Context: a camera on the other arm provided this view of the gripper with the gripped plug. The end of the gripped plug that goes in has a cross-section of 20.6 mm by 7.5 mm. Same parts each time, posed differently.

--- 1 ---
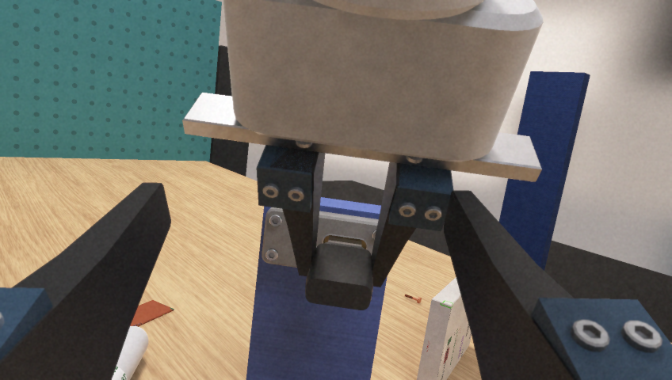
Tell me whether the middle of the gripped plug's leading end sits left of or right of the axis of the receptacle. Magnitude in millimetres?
0.1 mm left
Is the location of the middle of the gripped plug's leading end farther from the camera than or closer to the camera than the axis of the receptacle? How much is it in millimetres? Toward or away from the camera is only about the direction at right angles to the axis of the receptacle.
0.0 mm
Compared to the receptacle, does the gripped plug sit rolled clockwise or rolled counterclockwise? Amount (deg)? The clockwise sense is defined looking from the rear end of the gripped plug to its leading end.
0 degrees
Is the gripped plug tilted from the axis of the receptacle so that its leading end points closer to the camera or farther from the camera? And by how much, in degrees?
0 degrees
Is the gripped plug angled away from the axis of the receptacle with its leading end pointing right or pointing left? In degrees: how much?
0 degrees
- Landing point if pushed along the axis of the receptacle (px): (344, 245)
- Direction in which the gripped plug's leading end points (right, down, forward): [0.06, -0.18, 0.98]

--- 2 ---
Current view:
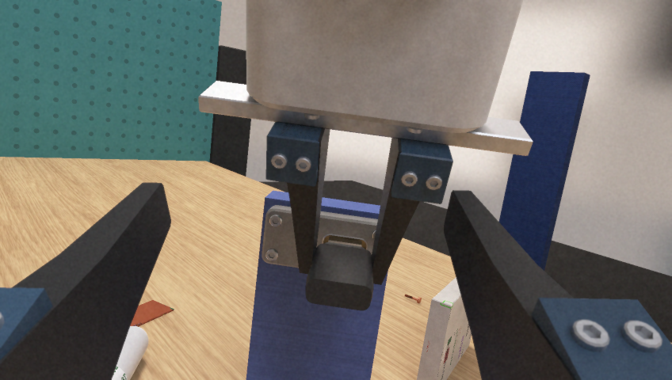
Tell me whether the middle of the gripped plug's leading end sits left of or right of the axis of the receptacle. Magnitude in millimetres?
0.0 mm
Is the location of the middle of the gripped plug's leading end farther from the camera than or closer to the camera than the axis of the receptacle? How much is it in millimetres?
0.0 mm
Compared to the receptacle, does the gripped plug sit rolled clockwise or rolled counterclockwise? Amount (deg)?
0 degrees
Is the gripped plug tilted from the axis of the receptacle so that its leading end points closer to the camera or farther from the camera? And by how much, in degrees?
0 degrees
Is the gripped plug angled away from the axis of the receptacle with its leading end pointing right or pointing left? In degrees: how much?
0 degrees
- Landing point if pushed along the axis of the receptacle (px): (344, 245)
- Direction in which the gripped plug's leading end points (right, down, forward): [0.06, -0.18, 0.98]

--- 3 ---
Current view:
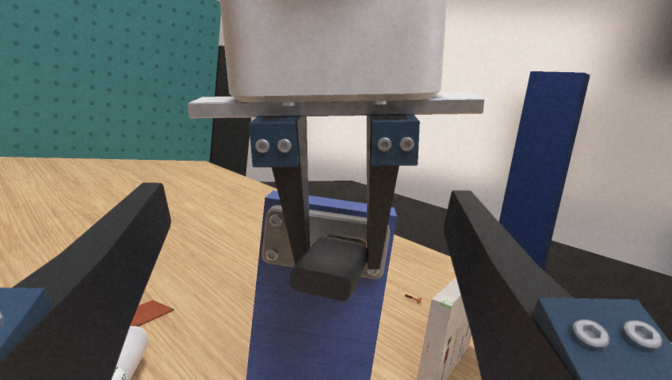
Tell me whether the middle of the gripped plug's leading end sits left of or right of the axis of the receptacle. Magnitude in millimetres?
0.0 mm
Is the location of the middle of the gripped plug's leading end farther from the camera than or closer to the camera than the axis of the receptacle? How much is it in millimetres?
0.1 mm closer
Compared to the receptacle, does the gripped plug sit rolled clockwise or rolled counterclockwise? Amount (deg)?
1 degree clockwise
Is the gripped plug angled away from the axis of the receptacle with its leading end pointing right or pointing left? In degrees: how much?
9 degrees right
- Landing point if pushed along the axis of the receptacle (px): (344, 245)
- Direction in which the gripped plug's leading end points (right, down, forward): [0.21, -0.16, 0.96]

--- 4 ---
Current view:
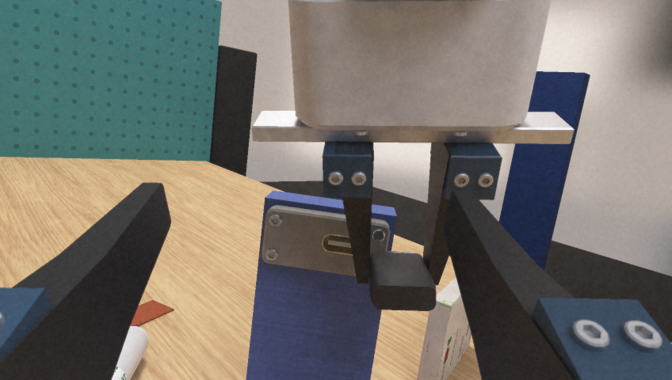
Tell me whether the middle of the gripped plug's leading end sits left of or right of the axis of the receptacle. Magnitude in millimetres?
23.5 mm right
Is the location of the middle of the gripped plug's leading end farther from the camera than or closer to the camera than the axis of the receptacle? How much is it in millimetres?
6.7 mm farther
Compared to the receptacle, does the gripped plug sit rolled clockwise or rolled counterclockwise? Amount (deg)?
7 degrees counterclockwise
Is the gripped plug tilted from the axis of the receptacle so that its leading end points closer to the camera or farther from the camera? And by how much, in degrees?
2 degrees farther
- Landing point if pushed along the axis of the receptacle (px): (393, 256)
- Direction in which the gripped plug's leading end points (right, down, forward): [0.06, -0.15, 0.99]

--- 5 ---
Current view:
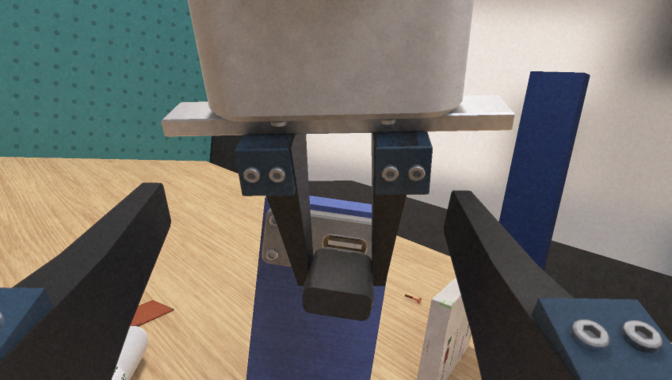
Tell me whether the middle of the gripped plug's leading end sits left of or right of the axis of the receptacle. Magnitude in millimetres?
0.0 mm
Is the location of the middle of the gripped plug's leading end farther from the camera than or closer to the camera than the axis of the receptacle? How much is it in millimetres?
0.0 mm
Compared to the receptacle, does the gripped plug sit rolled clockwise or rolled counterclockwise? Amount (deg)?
0 degrees
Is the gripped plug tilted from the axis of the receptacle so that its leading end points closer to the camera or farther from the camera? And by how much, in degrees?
0 degrees
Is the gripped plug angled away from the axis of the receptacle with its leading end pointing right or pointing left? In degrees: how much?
0 degrees
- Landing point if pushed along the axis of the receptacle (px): (344, 245)
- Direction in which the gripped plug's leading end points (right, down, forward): [0.06, -0.18, 0.98]

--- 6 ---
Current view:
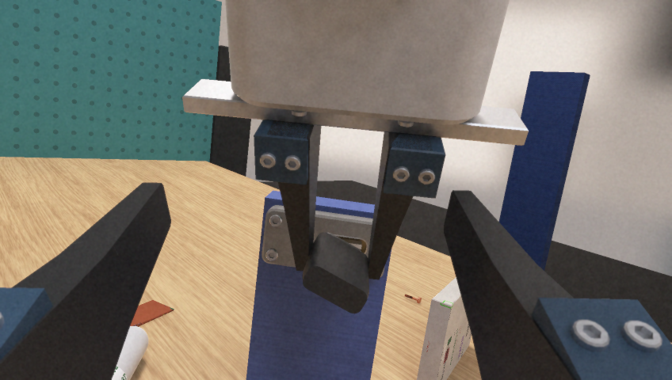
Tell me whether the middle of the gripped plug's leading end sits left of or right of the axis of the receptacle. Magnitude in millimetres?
1.6 mm left
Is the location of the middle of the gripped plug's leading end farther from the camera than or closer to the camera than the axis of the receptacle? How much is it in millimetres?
2.5 mm closer
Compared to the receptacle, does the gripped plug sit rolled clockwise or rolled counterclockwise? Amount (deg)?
22 degrees clockwise
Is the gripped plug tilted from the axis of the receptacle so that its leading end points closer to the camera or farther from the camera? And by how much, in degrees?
0 degrees
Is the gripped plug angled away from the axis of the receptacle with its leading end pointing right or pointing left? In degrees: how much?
0 degrees
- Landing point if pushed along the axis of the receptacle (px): (342, 239)
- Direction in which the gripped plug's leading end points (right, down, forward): [0.06, -0.18, 0.98]
